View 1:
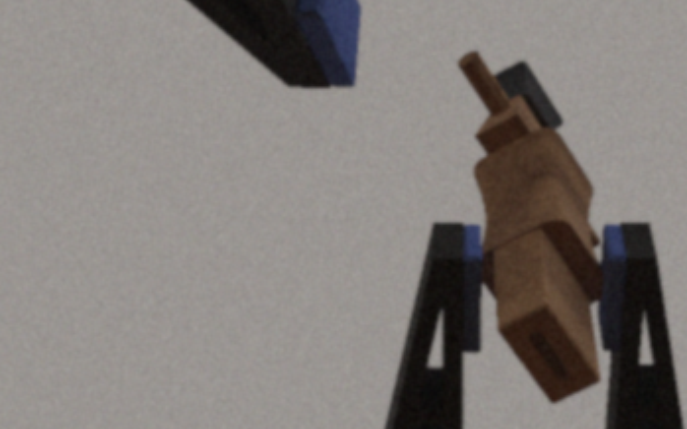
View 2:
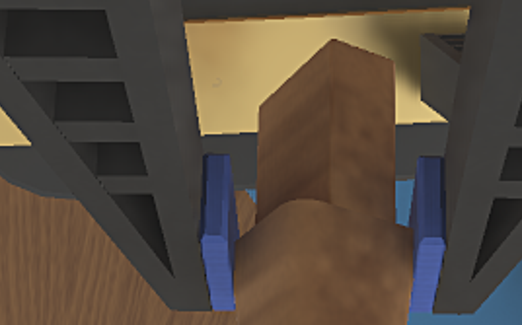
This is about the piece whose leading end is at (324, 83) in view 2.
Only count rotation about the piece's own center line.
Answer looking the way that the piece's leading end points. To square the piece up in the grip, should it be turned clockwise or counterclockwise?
counterclockwise
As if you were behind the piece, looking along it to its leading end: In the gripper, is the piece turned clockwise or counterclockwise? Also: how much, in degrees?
31 degrees clockwise
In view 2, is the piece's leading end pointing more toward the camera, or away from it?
away
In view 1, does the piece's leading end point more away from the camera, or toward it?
toward
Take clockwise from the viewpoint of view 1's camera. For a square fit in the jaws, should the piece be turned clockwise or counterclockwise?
clockwise
